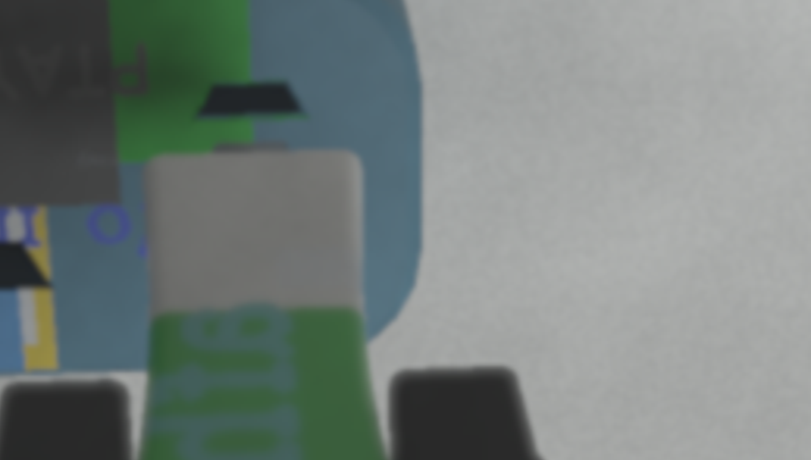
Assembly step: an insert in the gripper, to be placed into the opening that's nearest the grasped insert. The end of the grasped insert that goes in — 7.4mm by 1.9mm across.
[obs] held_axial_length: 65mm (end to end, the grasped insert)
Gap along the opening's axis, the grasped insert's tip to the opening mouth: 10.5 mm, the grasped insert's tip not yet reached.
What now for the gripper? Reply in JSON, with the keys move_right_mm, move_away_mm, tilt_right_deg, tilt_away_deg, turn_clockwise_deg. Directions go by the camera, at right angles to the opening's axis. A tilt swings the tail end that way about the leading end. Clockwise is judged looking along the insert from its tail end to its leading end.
{"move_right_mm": 0.0, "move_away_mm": 0.0, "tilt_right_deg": 0, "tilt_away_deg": 0, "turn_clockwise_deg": 0}
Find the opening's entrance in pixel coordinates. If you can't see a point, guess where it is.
(249, 101)
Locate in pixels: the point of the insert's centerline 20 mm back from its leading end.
(255, 270)
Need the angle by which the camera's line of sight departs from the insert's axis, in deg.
24
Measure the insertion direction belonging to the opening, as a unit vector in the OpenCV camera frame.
[-0.01, -0.41, 0.91]
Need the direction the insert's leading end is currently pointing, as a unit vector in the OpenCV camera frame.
[-0.01, -0.41, 0.91]
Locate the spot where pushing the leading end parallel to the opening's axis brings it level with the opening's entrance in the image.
(249, 101)
